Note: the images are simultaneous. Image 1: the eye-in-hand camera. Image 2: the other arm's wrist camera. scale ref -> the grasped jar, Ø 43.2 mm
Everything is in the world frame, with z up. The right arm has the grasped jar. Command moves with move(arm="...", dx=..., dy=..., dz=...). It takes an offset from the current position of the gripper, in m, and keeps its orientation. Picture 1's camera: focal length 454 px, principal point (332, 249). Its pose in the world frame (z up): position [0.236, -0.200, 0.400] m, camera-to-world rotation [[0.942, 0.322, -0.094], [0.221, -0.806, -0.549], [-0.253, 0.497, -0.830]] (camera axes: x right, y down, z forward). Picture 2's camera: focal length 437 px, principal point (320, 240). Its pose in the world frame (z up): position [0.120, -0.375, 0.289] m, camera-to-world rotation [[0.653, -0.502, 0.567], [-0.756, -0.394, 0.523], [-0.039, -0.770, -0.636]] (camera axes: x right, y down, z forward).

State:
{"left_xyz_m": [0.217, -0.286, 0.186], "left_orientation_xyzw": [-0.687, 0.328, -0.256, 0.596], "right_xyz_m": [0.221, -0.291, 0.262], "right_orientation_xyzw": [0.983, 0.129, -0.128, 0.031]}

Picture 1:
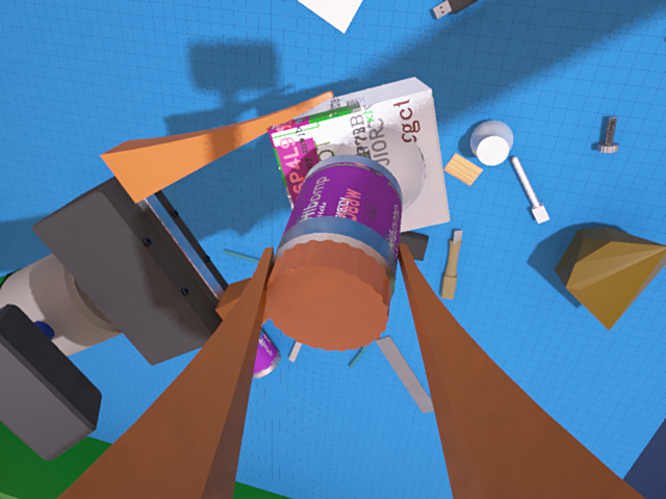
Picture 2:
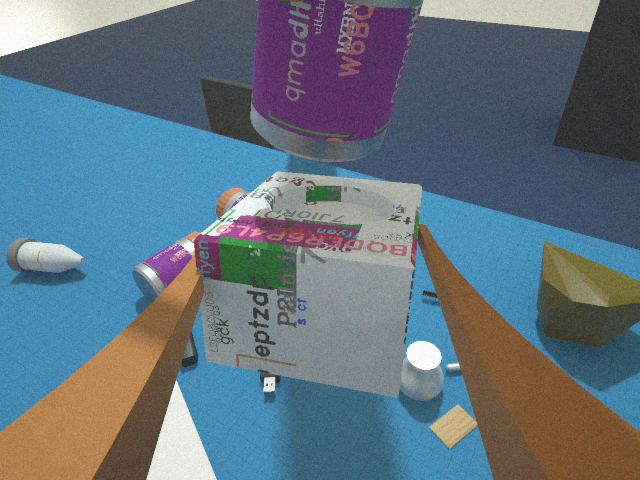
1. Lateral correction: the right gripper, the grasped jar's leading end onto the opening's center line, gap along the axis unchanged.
move(arm="right", dx=0.013, dy=0.003, dz=-0.004)
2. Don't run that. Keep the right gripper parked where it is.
move(arm="right", dx=0.000, dy=0.000, dz=0.000)
